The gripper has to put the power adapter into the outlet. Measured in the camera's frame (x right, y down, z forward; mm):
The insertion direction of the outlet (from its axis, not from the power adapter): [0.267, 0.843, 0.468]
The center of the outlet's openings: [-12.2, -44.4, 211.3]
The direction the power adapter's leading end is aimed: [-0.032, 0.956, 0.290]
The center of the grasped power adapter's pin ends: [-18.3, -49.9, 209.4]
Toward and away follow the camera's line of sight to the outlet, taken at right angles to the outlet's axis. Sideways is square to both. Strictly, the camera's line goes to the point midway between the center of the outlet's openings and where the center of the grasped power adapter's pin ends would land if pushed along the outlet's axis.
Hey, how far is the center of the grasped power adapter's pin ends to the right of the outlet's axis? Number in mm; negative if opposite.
-4.1

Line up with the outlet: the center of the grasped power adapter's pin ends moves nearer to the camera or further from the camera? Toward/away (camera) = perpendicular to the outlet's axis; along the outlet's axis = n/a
nearer

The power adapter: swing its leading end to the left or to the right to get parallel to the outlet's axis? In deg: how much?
right, 19°

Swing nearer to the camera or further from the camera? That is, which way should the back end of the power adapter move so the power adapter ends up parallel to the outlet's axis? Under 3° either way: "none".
nearer
